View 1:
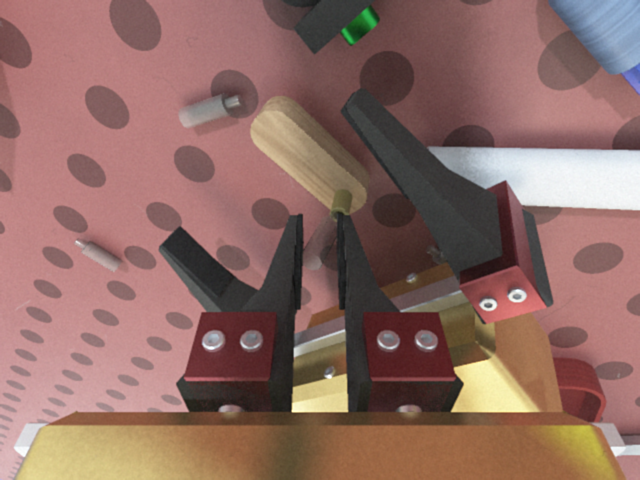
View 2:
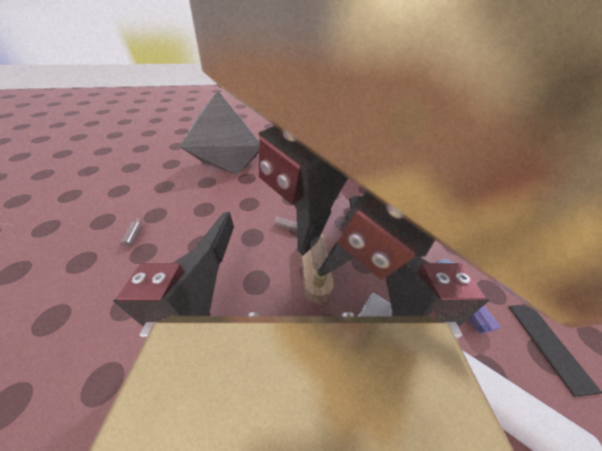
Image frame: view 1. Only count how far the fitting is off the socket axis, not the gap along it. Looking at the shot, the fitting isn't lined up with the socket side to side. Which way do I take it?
Right
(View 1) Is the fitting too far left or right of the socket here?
left
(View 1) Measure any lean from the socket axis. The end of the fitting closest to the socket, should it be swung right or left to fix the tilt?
It should be swung left.
